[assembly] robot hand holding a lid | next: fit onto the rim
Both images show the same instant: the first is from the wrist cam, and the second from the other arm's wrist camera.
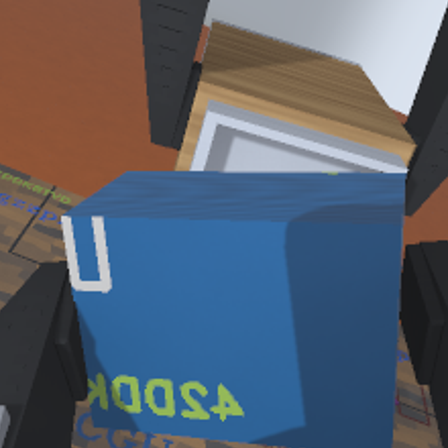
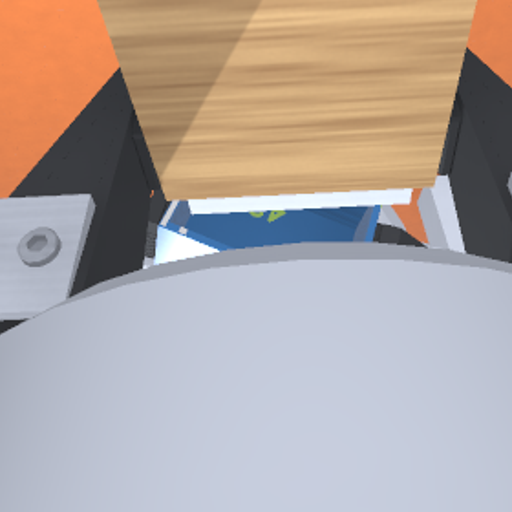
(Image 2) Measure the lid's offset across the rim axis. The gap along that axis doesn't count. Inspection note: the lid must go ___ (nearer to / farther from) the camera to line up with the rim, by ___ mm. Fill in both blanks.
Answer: Nearer to, 2.5 mm
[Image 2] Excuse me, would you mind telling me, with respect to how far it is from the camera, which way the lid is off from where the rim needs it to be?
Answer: Too far from the camera
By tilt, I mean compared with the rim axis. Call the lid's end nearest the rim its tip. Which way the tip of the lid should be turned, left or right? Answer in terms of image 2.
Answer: It should be turned to the left.
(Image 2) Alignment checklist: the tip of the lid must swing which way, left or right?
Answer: left
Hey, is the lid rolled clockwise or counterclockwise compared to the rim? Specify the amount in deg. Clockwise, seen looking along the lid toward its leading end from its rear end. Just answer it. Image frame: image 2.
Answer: counterclockwise, 20 deg
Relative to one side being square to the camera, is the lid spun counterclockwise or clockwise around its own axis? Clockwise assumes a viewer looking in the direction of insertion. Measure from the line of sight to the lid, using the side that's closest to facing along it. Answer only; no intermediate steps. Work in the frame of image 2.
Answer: counterclockwise
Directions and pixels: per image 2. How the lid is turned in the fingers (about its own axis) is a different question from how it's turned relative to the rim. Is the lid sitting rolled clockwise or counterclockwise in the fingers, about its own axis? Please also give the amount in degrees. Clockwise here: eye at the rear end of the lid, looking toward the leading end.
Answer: 0 deg
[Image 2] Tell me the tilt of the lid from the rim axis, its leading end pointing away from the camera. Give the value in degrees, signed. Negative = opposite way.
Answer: 0
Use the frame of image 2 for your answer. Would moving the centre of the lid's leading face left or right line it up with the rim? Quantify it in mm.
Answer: right, 4.5 mm
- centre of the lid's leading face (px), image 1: (263,270)
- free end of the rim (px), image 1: (284,209)
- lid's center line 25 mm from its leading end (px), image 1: (228,336)
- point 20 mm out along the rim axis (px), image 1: (291,252)
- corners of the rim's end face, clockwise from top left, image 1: (207,110), (408,169), (353,296), (169,246)
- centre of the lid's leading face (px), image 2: (280,202)
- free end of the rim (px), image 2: (296,145)
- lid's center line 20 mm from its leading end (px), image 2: (265,244)
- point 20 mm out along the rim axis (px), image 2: (299,198)
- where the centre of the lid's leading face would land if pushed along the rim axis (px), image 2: (274,137)
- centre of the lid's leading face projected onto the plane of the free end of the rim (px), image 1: (260,213)
